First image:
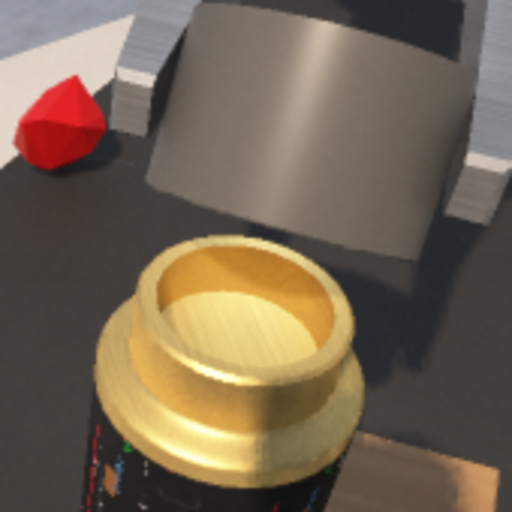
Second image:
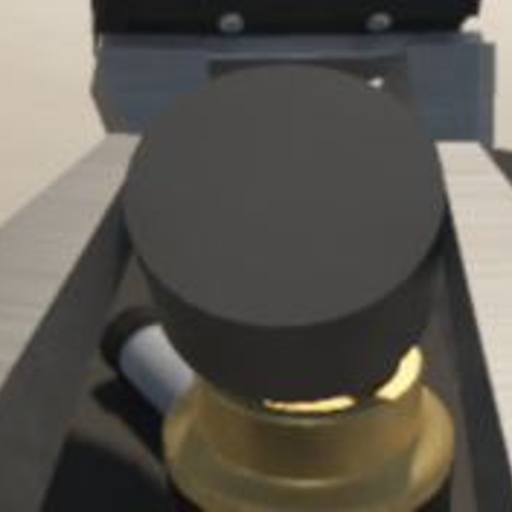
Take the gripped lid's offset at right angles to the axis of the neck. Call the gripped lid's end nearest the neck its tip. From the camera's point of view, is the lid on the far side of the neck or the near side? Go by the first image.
The far side
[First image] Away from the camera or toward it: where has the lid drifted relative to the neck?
Away from it
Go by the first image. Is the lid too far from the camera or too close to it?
Too far from the camera, by 1.8 mm.
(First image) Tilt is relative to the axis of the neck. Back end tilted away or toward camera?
away
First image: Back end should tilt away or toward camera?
toward
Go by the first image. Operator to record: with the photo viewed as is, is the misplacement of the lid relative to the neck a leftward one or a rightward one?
Rightward
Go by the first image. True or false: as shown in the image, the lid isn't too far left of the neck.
True
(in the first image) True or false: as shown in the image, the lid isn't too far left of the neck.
True
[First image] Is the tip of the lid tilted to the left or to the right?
The tip is tilted to the left.
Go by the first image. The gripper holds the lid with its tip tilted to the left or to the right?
The tip is tilted to the left.
